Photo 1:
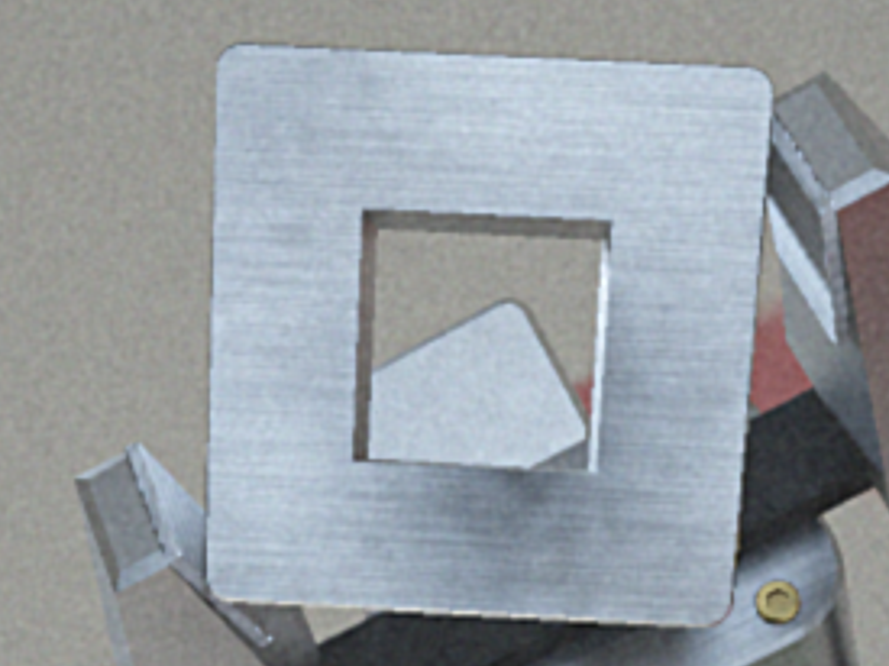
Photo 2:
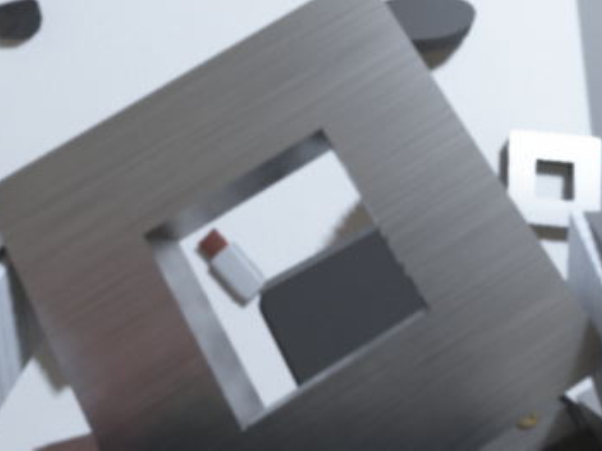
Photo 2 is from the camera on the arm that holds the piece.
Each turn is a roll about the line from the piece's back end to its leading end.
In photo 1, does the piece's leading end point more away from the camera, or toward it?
Toward
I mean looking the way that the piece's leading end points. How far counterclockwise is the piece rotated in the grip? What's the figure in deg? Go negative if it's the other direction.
30.4
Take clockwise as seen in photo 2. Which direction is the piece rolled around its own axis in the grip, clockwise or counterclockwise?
Counterclockwise
